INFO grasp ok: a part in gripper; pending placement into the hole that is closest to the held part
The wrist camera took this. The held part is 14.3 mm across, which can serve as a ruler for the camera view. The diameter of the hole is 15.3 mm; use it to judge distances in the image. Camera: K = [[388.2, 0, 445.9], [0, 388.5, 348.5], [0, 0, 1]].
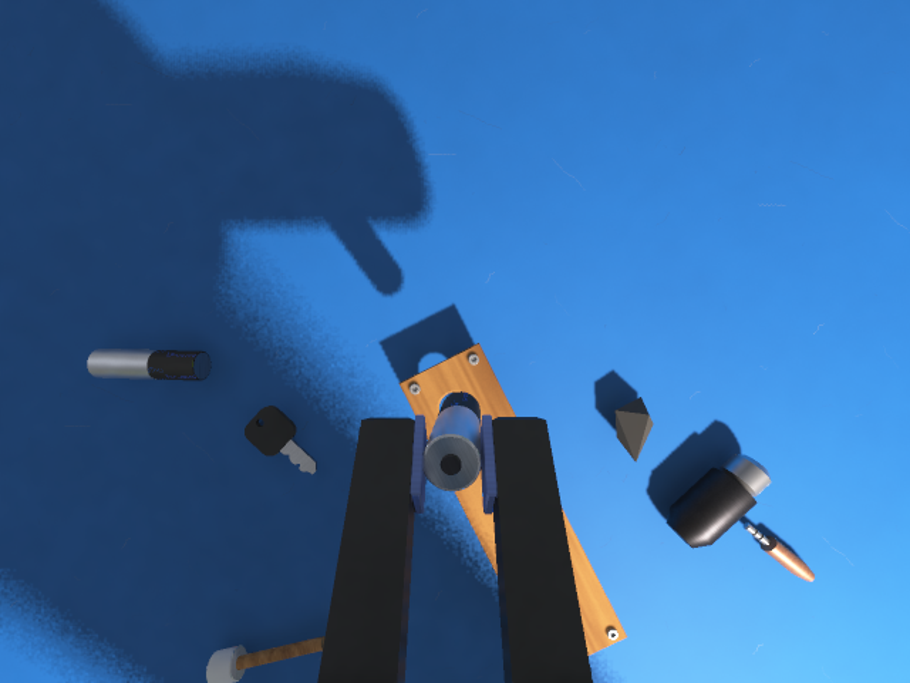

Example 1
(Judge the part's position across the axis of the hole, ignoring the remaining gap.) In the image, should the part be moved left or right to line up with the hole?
Left

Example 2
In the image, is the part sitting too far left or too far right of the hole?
Right

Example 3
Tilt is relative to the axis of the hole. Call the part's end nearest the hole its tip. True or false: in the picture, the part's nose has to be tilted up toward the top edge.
False

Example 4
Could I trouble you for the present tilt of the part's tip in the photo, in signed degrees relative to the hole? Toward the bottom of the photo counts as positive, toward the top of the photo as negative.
-4°

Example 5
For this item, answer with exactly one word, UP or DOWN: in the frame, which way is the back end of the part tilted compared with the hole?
DOWN

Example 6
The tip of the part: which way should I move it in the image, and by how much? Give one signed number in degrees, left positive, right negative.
4°

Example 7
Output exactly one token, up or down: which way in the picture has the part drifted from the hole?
up
